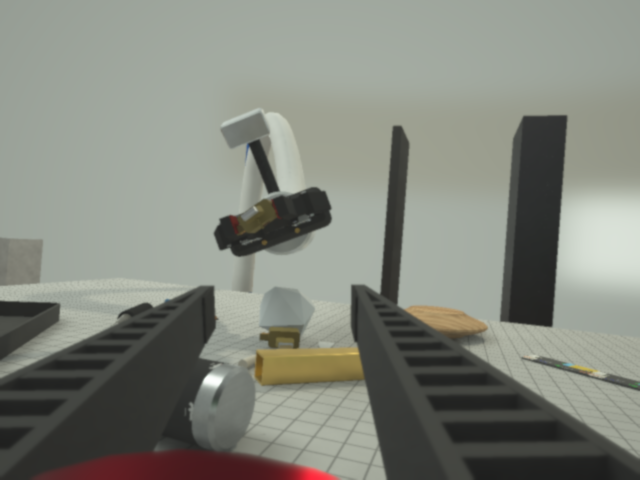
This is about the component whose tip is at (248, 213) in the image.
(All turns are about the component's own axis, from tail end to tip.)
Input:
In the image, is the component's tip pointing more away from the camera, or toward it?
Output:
toward
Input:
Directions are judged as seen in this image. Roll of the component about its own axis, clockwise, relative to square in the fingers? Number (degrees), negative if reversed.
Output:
-15
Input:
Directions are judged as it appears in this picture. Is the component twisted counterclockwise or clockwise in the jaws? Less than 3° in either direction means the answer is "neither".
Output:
counterclockwise
